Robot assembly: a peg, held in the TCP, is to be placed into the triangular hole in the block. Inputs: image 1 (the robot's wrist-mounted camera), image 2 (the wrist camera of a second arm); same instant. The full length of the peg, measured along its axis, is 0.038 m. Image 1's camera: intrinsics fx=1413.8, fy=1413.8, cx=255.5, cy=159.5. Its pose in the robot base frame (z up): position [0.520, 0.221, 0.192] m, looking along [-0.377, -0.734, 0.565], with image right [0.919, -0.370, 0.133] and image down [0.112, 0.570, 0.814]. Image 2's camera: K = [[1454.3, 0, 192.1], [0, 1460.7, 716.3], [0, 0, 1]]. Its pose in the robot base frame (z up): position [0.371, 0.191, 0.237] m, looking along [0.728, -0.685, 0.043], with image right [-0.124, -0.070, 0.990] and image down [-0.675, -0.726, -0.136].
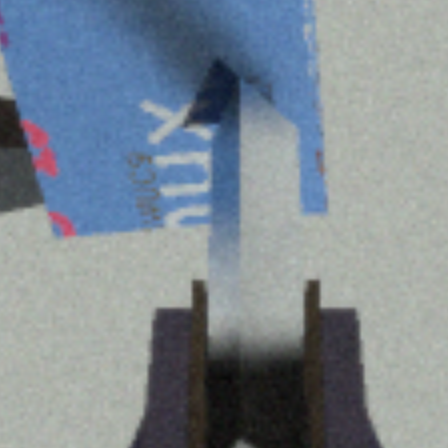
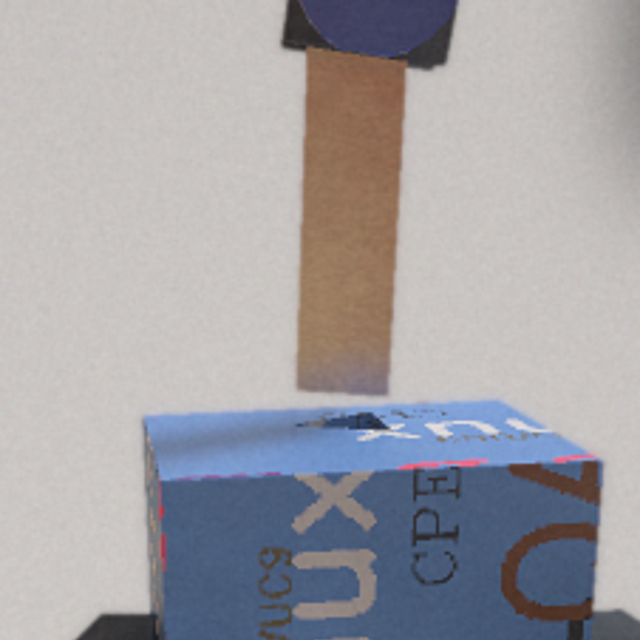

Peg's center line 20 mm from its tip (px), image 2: [361, 122]
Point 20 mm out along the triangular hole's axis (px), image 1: [220, 257]

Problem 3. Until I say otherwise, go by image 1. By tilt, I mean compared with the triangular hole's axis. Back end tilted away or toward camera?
away

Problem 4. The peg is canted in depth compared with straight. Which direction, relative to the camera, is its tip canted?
Toward the camera
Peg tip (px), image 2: [349, 390]
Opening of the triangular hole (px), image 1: [224, 101]

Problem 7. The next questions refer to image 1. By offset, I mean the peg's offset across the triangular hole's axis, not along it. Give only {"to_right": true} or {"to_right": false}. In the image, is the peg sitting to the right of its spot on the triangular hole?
{"to_right": true}
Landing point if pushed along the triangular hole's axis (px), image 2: [349, 417]
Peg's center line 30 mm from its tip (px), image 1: [251, 387]
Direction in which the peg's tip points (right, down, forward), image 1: [-0.01, -0.66, 0.75]
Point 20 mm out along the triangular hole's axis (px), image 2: [353, 153]
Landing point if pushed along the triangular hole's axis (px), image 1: [249, 100]
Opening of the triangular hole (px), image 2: [351, 422]
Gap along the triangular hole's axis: 2.2 mm

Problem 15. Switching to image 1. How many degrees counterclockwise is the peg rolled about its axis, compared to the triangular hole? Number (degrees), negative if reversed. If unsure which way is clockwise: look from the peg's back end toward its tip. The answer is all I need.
4
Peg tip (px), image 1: [249, 115]
